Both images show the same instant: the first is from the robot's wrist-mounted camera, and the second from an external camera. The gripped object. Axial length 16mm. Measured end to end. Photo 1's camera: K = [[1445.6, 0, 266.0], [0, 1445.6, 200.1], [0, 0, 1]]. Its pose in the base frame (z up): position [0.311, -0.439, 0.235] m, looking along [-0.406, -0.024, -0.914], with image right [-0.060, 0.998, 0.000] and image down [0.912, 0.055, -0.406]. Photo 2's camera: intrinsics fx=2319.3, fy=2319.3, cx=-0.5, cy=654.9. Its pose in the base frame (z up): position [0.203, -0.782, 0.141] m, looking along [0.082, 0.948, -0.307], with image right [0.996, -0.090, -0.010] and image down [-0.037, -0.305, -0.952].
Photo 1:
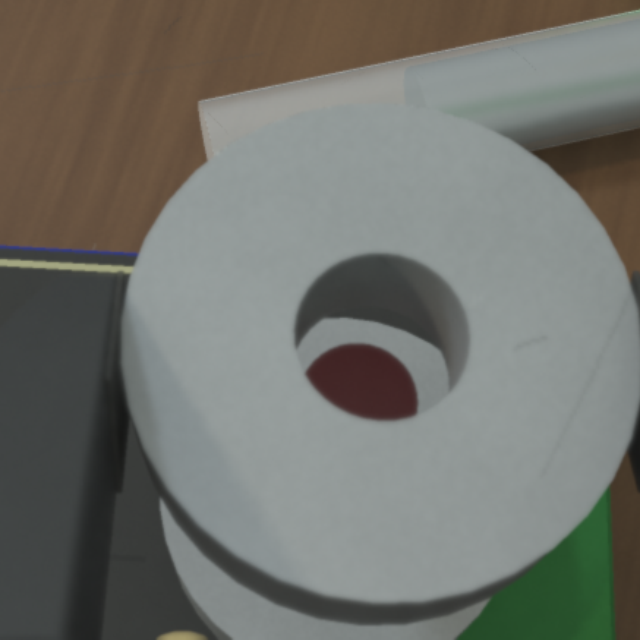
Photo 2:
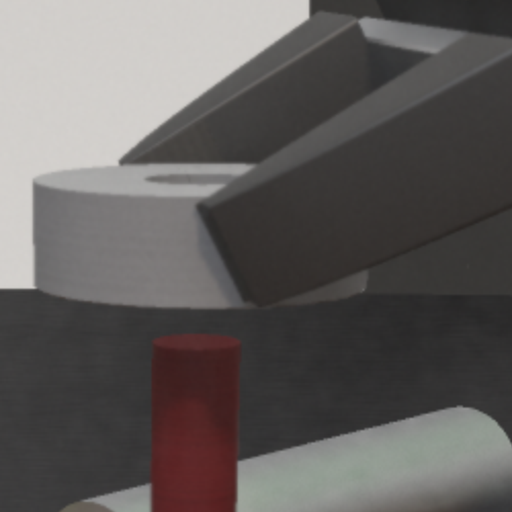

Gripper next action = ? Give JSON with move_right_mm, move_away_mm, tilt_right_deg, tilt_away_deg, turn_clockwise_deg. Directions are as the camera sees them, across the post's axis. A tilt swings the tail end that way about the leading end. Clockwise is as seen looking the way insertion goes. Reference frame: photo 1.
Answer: {"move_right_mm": -0.8, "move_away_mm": 0.3, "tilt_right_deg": -1, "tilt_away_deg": 0, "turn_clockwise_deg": 0}
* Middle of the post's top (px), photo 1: (358, 400)
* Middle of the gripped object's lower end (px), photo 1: (369, 381)
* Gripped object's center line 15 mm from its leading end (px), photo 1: (381, 337)
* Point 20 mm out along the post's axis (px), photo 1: (369, 344)
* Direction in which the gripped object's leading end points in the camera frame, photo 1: [-0.01, 0.40, 0.92]
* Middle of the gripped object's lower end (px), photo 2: (199, 284)
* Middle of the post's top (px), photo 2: (196, 341)
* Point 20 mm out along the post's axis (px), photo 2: (198, 210)
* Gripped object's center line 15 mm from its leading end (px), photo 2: (201, 185)
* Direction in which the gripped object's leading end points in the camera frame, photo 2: [0.01, 0.96, 0.29]
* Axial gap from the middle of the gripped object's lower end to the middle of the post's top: 8.7 mm
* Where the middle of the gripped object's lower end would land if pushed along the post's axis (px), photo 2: (198, 340)
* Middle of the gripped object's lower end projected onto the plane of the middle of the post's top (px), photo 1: (364, 404)
